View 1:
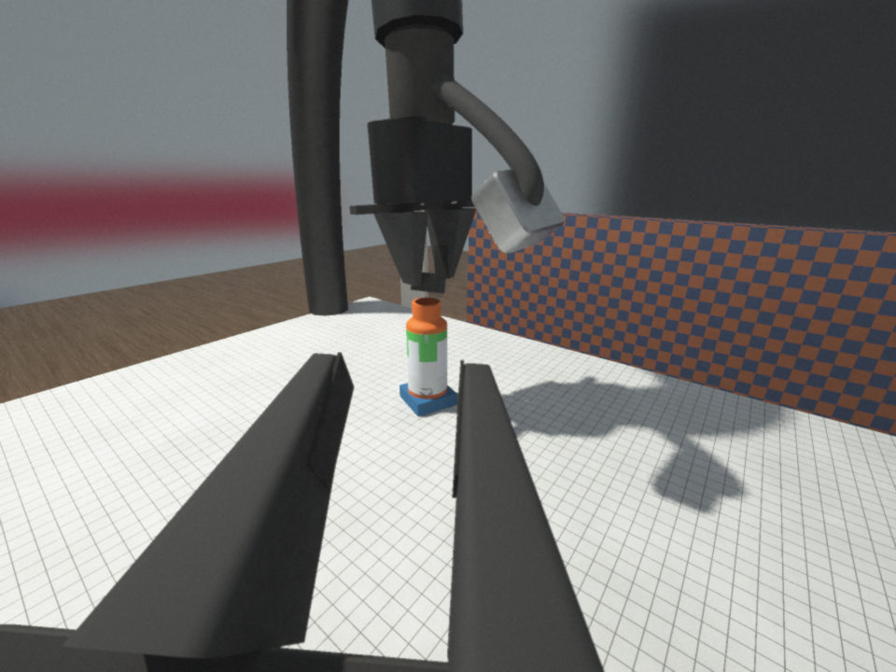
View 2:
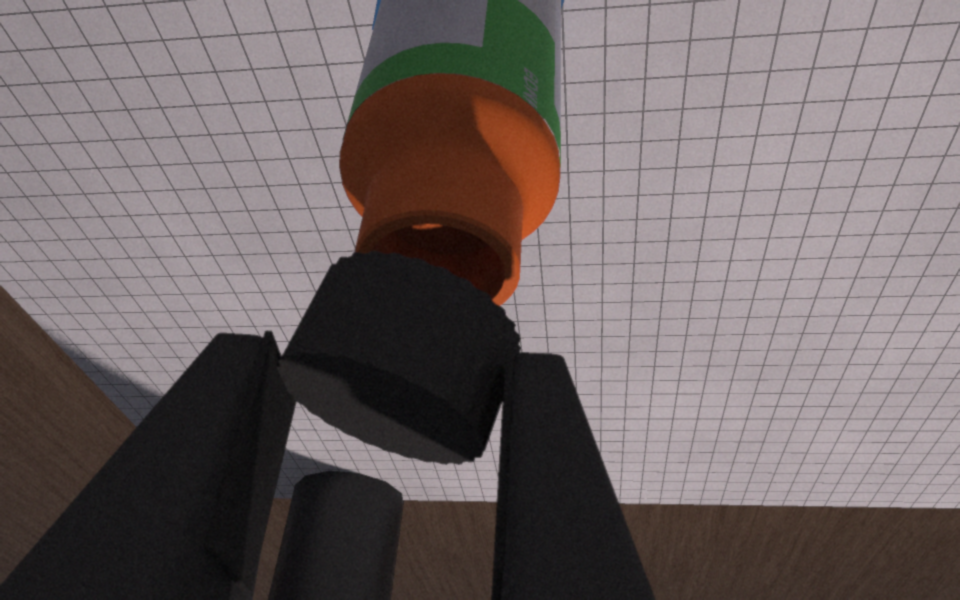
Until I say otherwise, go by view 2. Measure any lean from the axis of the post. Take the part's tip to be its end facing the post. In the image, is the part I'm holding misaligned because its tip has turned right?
Yes
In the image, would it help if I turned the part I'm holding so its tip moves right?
No
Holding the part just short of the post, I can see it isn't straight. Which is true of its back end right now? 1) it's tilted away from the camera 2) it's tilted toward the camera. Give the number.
1
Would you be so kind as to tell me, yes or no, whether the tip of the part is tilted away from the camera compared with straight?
No
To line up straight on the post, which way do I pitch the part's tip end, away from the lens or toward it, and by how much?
Away from the lens, 9°
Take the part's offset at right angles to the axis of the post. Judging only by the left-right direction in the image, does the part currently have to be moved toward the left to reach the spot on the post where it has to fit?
No
